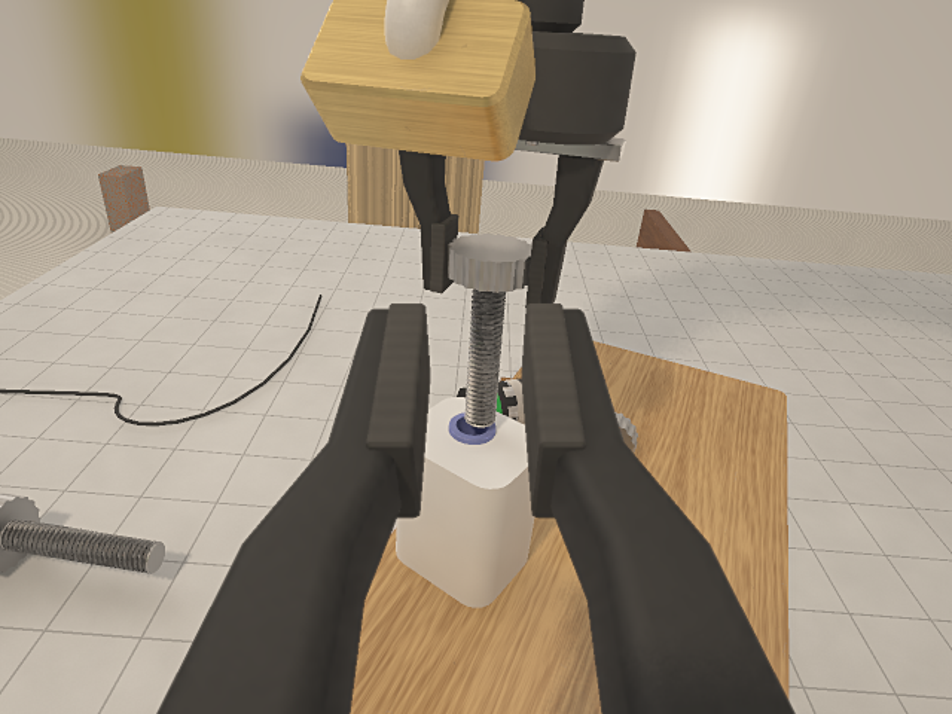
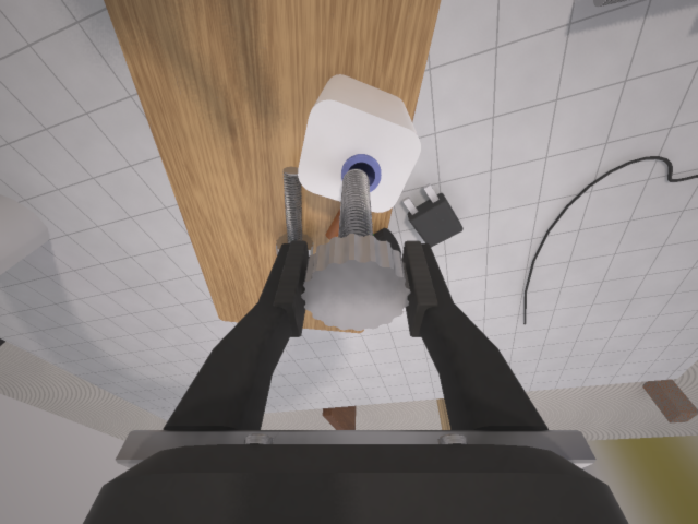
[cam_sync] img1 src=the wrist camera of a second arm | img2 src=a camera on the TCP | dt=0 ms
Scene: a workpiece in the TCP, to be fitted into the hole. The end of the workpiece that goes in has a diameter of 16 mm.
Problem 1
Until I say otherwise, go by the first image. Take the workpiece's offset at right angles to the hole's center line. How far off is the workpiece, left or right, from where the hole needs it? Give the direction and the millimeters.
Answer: 3 mm right

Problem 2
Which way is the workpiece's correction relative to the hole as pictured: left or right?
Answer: Left
